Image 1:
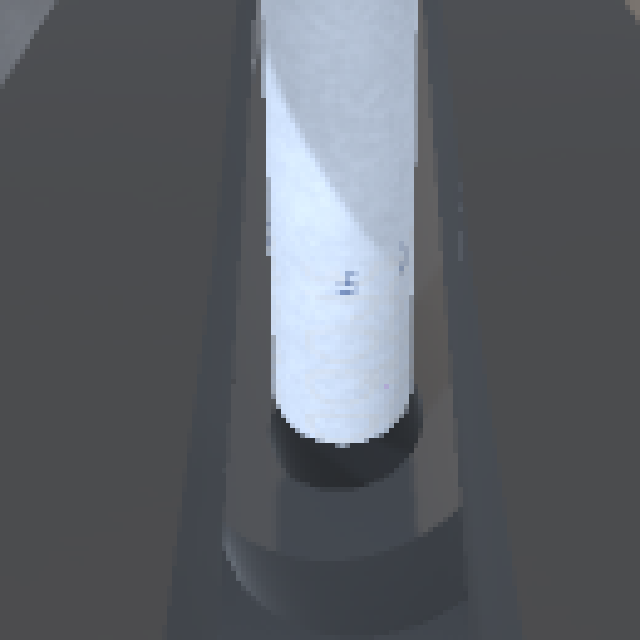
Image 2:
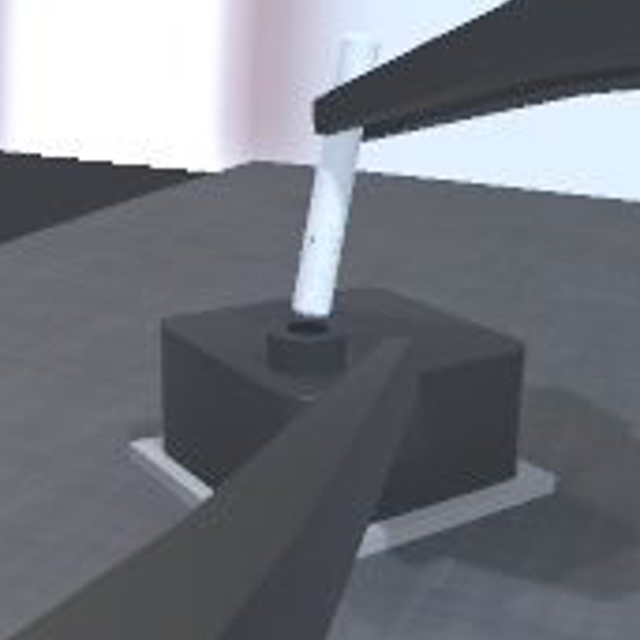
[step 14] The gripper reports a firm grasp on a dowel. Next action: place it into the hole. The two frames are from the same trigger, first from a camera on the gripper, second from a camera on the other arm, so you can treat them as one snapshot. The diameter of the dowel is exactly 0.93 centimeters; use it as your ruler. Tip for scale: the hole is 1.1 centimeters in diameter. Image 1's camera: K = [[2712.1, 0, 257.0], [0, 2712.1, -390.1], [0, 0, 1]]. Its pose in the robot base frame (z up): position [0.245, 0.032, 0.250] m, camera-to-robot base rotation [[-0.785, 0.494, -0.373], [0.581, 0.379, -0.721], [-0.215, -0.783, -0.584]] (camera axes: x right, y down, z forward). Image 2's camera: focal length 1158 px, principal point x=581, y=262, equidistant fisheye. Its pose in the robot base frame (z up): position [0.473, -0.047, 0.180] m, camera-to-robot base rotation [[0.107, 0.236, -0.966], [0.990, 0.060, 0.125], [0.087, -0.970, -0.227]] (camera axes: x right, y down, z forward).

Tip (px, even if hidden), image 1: x=342, y=396
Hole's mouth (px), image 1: x=346, y=422
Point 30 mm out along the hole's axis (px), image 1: x=253, y=132
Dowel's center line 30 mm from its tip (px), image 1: x=340, y=96
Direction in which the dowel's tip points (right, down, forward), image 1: [0.02, 0.79, 0.61]
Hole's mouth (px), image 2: x=307, y=328
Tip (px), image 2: x=310, y=314
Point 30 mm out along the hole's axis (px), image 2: x=311, y=209
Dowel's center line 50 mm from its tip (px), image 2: x=346, y=114
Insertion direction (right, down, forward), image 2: [-0.09, 0.97, 0.23]
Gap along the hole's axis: 3.6 mm
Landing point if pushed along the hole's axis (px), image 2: x=309, y=328
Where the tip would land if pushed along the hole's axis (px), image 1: x=352, y=428
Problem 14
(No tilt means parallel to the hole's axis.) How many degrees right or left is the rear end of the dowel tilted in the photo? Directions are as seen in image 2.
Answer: 8° right.
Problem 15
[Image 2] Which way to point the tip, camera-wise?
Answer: Away from the camera.
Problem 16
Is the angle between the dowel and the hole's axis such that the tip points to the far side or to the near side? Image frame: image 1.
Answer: Far side
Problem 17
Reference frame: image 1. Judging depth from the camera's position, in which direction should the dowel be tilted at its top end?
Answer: Away from the camera's position
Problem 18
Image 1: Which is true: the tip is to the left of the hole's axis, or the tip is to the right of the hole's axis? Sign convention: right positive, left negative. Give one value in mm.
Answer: 0.3
